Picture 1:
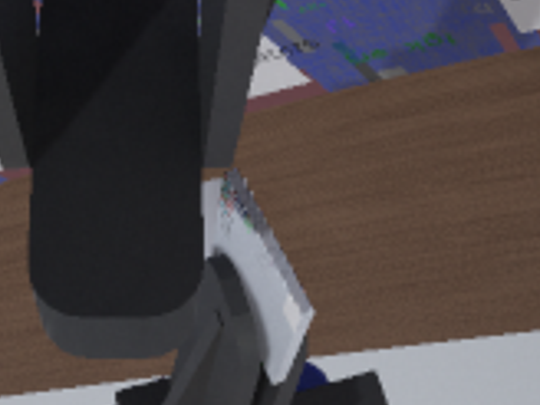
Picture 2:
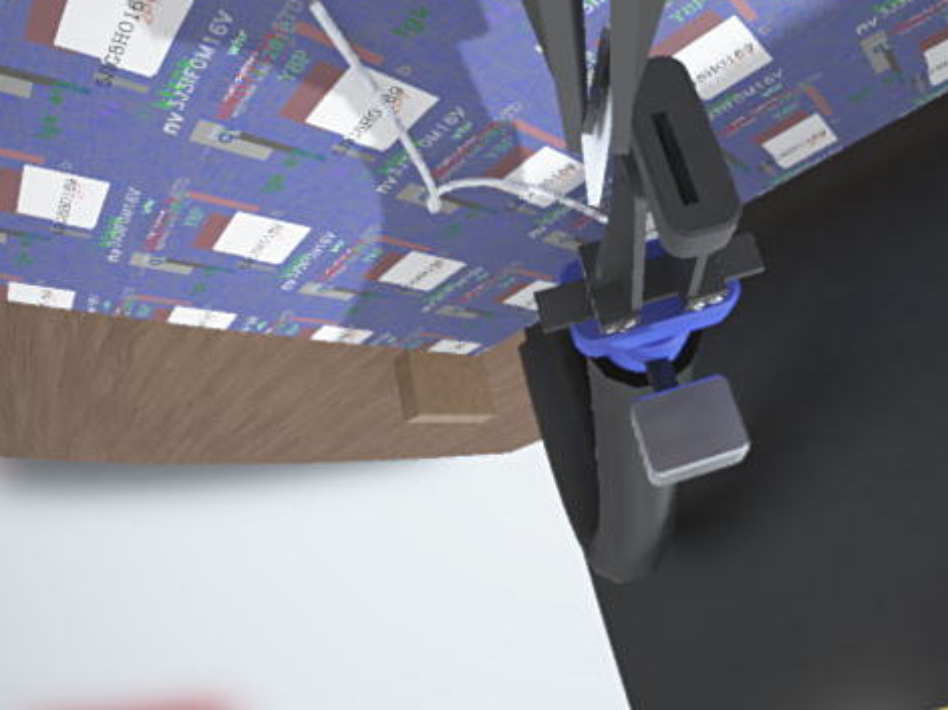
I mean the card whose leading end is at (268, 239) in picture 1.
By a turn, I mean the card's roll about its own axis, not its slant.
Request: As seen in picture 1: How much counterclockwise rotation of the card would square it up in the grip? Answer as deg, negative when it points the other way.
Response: -8

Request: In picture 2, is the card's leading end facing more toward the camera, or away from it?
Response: away

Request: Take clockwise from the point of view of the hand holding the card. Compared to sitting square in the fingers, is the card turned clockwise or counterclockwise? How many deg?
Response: clockwise, 8 degrees

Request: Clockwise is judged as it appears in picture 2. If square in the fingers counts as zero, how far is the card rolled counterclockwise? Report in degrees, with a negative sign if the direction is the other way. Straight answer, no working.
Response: -8
